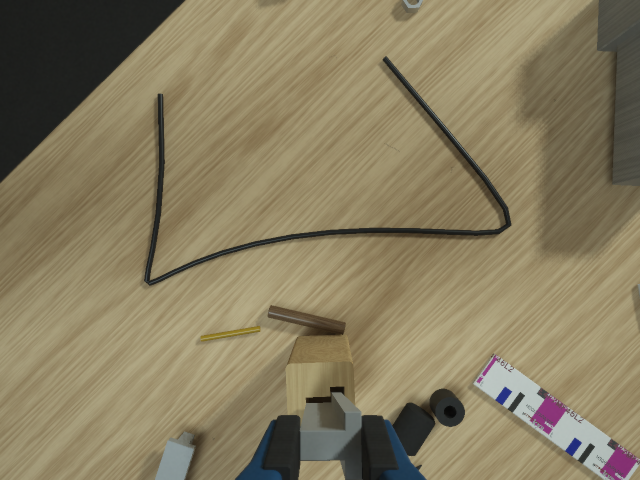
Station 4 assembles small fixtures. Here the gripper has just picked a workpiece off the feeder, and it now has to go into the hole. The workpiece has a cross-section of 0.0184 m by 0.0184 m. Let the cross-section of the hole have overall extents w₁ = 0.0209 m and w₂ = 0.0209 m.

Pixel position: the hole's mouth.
[325, 406]

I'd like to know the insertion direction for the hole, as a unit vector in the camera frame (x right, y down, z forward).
[0.02, 0.02, 1.00]

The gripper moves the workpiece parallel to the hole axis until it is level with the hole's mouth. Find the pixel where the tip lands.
[323, 407]

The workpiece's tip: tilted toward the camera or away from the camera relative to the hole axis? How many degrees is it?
away, 15°

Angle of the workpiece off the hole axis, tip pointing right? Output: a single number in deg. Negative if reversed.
-1

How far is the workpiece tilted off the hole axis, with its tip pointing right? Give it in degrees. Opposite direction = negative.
-1

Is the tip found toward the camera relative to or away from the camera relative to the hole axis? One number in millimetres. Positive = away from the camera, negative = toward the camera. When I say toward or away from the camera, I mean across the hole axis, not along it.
0.4

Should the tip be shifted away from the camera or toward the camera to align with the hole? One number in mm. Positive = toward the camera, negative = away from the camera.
0.4

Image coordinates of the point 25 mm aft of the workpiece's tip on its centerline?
[324, 416]

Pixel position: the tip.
[323, 410]

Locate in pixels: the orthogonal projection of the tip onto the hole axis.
[325, 410]

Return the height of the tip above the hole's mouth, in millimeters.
4.9 mm
